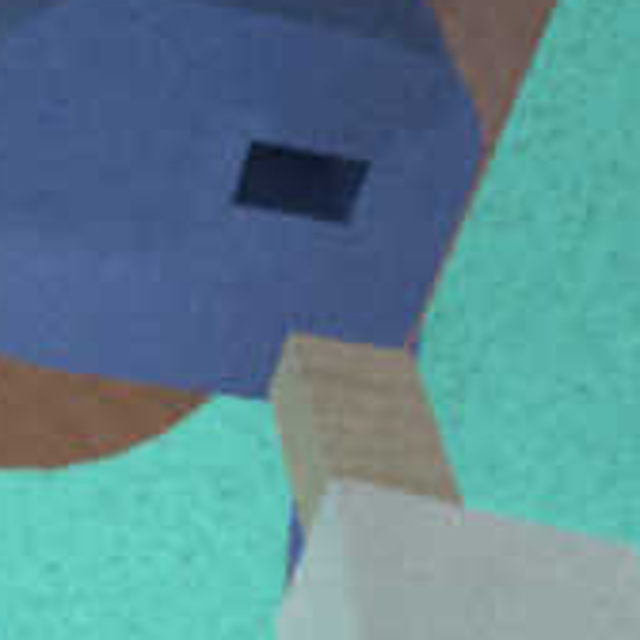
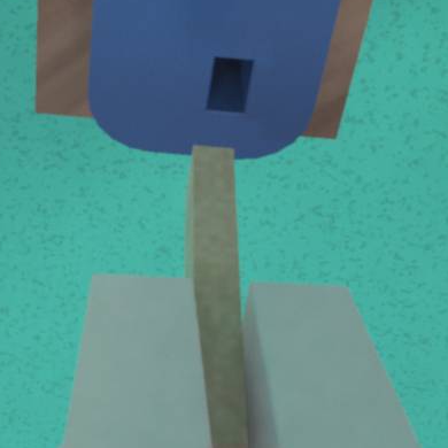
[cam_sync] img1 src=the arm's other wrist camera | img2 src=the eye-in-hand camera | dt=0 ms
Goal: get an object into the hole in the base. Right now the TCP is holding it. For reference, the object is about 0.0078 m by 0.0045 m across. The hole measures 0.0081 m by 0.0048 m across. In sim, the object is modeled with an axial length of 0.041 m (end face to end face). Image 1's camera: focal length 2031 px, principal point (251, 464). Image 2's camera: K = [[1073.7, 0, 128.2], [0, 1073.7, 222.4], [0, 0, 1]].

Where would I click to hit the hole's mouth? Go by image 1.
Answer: (300, 184)
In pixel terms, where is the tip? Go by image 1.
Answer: (339, 369)
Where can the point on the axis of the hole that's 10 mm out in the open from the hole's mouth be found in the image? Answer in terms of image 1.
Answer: (326, 270)
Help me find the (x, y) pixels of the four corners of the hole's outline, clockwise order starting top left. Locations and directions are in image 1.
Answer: (253, 141), (370, 164), (346, 226), (231, 204)
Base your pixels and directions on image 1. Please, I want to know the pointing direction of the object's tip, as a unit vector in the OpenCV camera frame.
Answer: [-0.14, -0.63, 0.76]
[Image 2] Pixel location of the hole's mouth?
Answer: (229, 86)
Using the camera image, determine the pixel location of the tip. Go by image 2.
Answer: (208, 172)
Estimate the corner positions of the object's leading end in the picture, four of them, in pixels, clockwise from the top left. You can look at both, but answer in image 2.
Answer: (193, 143), (233, 147), (223, 199), (185, 196)
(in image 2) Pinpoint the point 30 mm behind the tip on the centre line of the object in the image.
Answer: (213, 376)
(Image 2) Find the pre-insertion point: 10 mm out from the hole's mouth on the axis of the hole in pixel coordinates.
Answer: (232, 135)
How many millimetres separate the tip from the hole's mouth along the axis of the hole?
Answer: 16.5 mm
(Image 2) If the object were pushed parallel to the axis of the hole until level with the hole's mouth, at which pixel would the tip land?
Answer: (207, 88)
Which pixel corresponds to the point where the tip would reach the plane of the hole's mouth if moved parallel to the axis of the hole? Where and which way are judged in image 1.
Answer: (296, 221)
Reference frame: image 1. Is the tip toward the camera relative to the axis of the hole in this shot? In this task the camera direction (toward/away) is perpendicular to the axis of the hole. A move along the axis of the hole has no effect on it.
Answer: No
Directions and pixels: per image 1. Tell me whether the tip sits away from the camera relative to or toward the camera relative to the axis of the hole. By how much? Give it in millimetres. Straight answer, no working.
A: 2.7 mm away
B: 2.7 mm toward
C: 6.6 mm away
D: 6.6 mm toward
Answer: A
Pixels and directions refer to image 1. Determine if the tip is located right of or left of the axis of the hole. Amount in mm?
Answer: Left, 1.0 mm
